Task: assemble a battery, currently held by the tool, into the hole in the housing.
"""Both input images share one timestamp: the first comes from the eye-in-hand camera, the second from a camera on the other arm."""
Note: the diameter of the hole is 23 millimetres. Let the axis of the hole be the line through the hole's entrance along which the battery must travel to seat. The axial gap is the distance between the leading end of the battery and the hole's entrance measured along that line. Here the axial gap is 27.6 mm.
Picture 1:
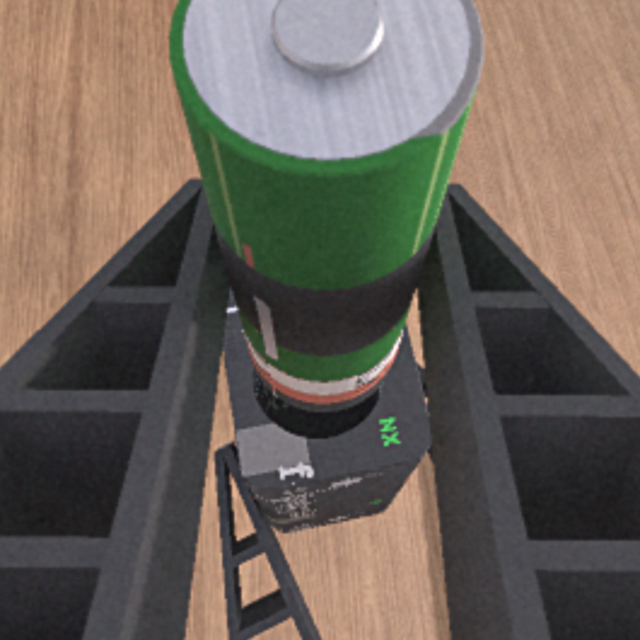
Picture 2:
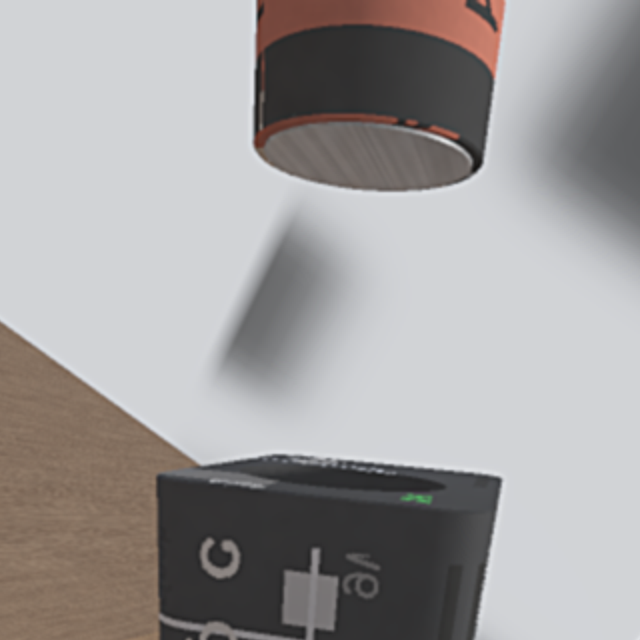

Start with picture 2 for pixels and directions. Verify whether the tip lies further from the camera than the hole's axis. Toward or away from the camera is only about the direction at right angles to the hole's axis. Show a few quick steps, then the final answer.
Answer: Picture 2: tip at (367, 162), hole at (343, 477)
Picture 1: tip at (323, 338), hole at (317, 371)
Let g be the gap along the axis, d the offset away from picture 2's camera, and s the offset to the right in picture 2
s ≈ -0.2 mm
In picture 2 it looks 27.3 mm out along the axis: 1.0 g + 0.09 d = 27.3
In picture 1 it looks 4.6 mm out along the axis: 0.25 g + 0.89 d + 0.37 s = 4.6
Solving: g = 27.5 mm, d = -2.5 mm
Answer: No
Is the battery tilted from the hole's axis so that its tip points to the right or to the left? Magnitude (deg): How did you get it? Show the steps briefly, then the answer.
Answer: Tip at (367, 162)
10 mm back along its center line: (379, 18)
If it were straight, that would be at (379, 18)
The difference has a component of 0.1 px to the left
At about 11.68 px/mm, that's 0.1 / 11.68 = 0.0 mm
Its back end leans asin(0.0 / 10) = 0° that way
Answer: 0°
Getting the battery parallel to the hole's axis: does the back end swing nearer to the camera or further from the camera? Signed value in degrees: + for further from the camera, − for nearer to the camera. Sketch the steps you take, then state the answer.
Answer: If it were straight, the battery would be seen about 104° from end-on
It's seen about 104° from end-on
Its back end leans 104 - 104 = 0°
Answer: 0
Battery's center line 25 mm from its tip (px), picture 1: (323, 275)
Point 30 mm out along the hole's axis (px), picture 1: (317, 317)
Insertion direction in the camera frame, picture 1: [-0.03, 0.40, 0.91]
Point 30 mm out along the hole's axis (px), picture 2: (371, 139)
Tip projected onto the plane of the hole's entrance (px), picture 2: (341, 479)
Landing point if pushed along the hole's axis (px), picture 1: (322, 384)
